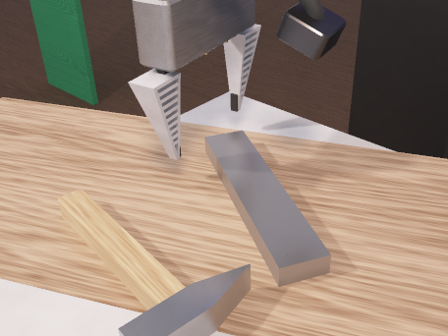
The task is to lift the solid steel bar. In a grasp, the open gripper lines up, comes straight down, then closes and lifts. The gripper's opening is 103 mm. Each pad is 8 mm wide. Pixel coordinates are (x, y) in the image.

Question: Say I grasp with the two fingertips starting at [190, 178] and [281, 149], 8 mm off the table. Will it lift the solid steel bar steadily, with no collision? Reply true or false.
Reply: false
